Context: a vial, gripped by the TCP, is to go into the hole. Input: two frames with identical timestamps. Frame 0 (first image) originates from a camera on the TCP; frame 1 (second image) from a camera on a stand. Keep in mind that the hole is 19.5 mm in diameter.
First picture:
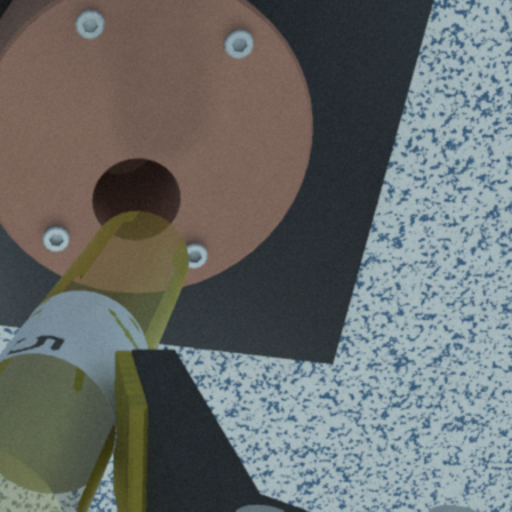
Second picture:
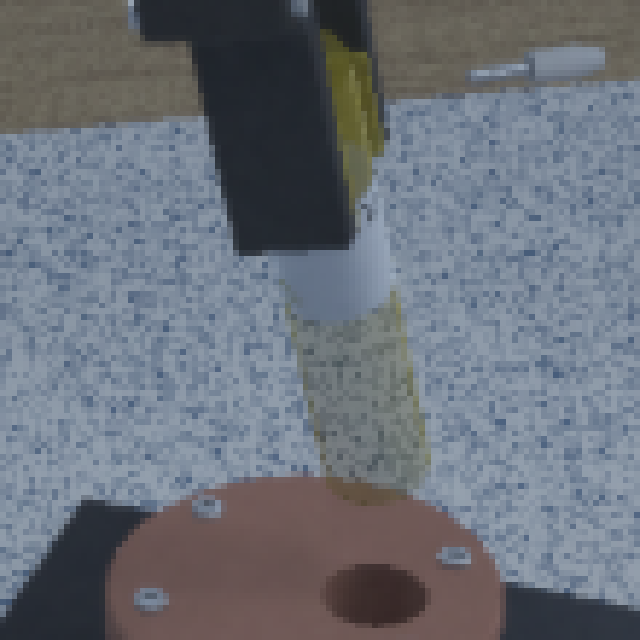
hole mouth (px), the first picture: (136, 199)
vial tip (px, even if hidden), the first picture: (140, 257)
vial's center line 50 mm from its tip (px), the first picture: (79, 359)
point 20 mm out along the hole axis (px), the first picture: (147, 237)
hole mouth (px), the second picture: (374, 595)
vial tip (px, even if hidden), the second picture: (377, 468)
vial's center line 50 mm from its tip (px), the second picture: (334, 269)
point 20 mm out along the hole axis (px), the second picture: (377, 504)
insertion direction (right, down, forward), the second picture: [0.00, 0.84, 0.55]
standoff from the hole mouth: 29 mm
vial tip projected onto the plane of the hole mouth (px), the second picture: (372, 602)
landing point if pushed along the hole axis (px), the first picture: (125, 200)
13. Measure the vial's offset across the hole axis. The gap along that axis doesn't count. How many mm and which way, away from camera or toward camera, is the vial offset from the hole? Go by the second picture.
2 mm toward the camera.
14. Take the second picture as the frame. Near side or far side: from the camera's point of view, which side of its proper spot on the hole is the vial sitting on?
Near side
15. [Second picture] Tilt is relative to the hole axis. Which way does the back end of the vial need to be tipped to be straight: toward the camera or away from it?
The back end needs to be tipped away from the camera.
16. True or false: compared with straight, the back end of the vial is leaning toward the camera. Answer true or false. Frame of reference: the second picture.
true
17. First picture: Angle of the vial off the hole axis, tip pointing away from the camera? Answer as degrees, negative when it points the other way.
12
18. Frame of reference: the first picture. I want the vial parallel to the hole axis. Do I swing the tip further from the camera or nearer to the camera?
nearer
